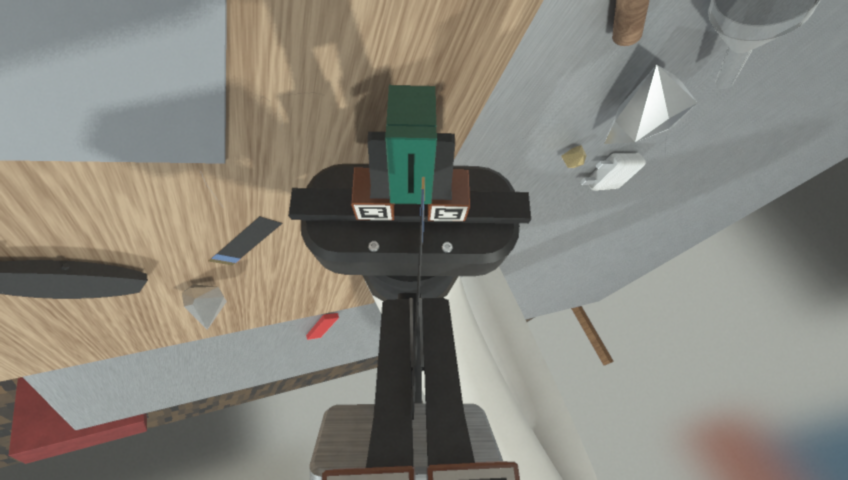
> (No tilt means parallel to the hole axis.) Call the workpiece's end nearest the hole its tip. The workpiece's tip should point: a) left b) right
a
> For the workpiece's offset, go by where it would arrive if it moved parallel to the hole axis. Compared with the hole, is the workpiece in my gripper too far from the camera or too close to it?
It's too close to the camera.
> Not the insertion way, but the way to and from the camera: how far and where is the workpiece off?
6.6 mm too close to the camera
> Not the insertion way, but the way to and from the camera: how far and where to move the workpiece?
6.6 mm farther from the camera
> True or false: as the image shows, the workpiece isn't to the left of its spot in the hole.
True
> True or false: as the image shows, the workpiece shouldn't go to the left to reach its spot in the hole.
False
